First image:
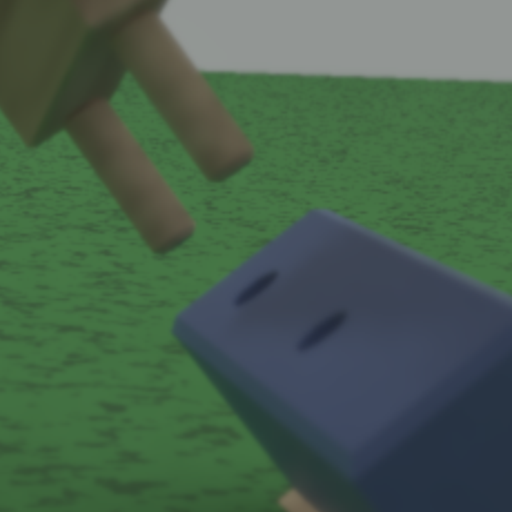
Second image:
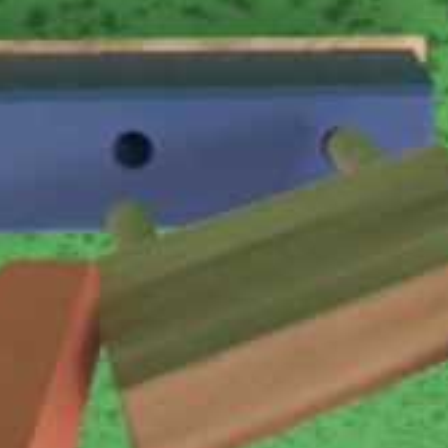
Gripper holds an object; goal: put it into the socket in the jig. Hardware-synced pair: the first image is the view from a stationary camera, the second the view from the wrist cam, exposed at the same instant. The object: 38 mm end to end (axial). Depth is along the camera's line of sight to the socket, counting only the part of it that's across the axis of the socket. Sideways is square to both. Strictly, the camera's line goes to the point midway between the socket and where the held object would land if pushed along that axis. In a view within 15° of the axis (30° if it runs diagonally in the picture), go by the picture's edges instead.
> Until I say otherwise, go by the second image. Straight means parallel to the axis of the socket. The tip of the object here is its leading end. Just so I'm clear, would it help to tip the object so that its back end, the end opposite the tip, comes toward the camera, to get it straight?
Yes
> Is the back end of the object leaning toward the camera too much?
No
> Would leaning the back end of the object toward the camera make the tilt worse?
No
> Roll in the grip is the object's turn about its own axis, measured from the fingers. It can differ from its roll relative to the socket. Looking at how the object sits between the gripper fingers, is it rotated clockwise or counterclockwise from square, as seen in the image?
Counterclockwise
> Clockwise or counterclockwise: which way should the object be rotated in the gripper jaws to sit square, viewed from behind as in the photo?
Clockwise
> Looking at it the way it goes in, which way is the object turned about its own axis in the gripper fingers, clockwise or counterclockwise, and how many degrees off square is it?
10° counterclockwise
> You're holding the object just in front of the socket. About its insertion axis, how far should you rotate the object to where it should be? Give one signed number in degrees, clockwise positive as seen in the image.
+12°
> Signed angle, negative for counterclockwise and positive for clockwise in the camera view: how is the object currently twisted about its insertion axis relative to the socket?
-12°
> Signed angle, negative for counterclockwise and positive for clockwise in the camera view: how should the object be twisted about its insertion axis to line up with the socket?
12°
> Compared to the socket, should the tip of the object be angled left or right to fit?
Right.
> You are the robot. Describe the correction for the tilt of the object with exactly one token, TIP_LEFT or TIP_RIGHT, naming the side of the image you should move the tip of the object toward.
TIP_RIGHT
